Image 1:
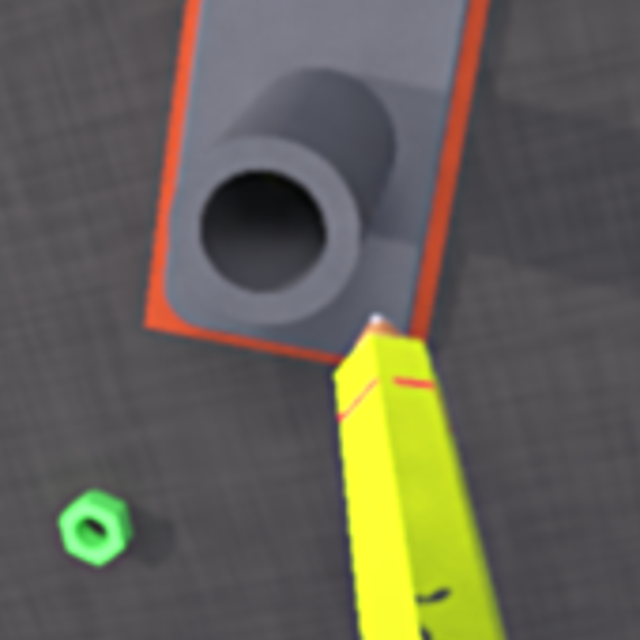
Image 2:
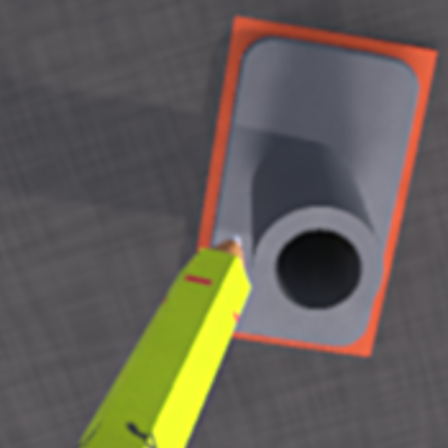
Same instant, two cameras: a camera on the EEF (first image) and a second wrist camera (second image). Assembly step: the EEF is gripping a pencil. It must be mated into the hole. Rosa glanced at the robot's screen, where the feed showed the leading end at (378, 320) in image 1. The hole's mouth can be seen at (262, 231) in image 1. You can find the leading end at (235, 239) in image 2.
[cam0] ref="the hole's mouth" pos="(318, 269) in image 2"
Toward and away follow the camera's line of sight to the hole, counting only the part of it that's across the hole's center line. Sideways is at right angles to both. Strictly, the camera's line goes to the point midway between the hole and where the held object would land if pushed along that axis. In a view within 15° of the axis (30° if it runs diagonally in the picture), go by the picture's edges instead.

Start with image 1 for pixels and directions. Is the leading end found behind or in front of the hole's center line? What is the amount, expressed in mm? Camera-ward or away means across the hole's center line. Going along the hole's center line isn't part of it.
Behind, 1.5 mm

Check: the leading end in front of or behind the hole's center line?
Behind

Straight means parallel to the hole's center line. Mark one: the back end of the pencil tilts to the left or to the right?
right

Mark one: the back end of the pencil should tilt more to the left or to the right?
left
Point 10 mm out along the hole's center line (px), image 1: (246, 257)
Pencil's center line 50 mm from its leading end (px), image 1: (413, 521)
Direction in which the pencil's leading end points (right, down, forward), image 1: [-0.08, -0.30, 0.95]
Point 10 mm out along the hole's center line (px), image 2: (322, 292)
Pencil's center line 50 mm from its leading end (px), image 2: (166, 376)
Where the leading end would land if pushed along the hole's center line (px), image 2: (236, 225)
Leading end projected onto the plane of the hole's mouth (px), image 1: (384, 301)

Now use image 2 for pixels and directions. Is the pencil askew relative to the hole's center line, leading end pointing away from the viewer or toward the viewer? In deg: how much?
Away, 1°
